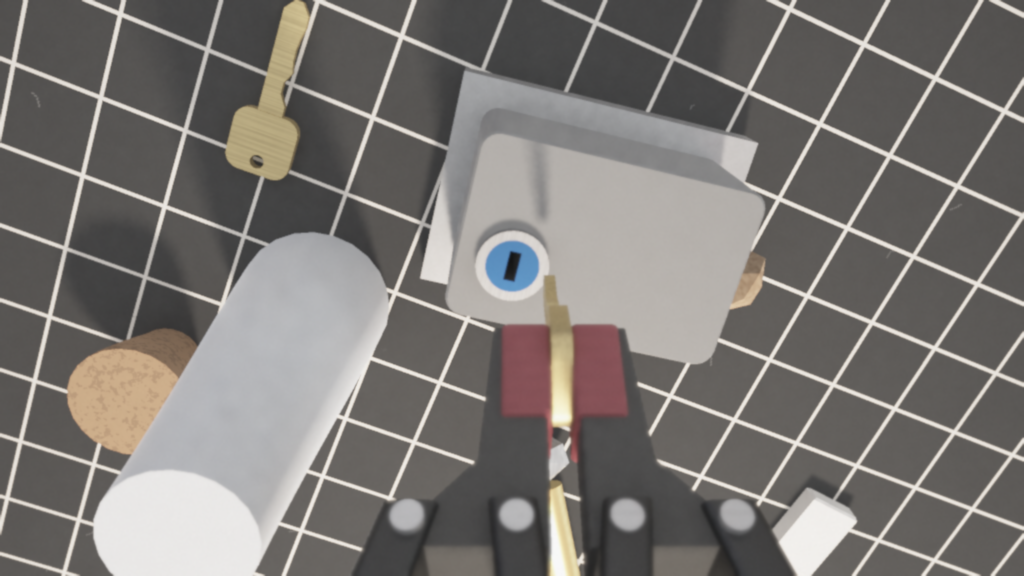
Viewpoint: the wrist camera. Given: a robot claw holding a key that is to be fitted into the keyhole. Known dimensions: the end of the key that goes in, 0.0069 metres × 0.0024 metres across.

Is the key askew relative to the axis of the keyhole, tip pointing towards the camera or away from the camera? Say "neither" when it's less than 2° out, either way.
neither
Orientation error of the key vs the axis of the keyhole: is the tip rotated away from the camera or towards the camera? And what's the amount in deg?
0°
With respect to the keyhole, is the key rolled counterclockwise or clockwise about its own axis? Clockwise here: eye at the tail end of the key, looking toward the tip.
Counterclockwise
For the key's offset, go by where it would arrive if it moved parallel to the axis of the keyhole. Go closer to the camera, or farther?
Closer.
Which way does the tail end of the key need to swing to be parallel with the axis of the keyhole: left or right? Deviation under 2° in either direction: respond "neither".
neither
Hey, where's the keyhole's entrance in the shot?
(512, 266)
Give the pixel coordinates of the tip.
(548, 283)
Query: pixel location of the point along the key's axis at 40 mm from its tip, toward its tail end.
(558, 362)
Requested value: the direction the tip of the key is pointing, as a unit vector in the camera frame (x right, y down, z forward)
[0.00, -0.35, 0.94]
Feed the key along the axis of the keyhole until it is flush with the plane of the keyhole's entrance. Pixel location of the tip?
(545, 270)
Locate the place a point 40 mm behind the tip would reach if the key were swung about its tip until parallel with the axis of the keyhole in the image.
(563, 362)
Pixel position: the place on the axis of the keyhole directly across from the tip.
(513, 279)
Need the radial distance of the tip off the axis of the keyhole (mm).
8 mm
